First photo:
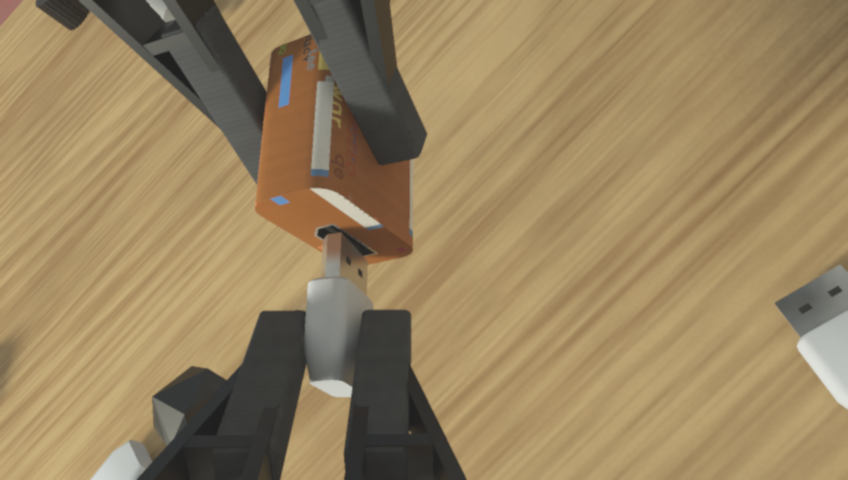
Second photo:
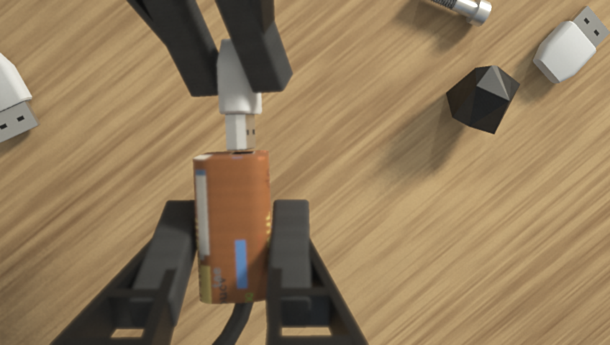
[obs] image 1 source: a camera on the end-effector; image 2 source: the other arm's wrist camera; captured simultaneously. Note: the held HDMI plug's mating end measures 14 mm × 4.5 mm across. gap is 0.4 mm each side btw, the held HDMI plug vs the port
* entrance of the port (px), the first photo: (343,242)
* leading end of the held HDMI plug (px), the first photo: (344,247)
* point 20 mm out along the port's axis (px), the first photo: (338,344)
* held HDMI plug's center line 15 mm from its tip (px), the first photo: (340,323)
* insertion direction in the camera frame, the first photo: [-0.01, -0.91, 0.41]
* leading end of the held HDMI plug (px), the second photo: (242,149)
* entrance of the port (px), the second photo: (242,152)
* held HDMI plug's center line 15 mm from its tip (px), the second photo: (240,90)
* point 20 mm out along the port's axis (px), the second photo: (239,74)
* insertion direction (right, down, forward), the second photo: [0.03, 1.00, 0.09]
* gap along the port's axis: 1.0 mm
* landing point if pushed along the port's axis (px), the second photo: (243,152)
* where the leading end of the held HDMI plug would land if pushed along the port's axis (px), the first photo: (344,242)
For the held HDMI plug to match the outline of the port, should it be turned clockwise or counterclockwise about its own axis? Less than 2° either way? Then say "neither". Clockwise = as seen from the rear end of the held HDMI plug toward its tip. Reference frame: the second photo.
counterclockwise
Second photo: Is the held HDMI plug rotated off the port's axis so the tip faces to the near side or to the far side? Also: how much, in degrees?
0°
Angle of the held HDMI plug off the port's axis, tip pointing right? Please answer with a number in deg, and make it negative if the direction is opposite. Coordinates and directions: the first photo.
0
